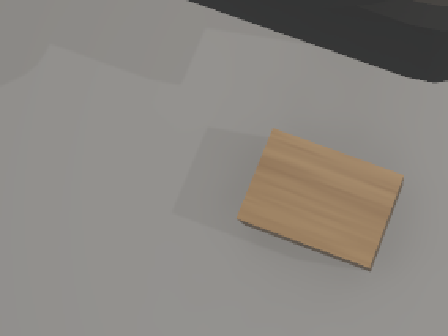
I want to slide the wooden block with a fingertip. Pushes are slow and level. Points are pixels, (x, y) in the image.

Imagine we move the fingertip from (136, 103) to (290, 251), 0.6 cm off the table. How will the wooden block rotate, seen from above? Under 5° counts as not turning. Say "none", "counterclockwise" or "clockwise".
counterclockwise
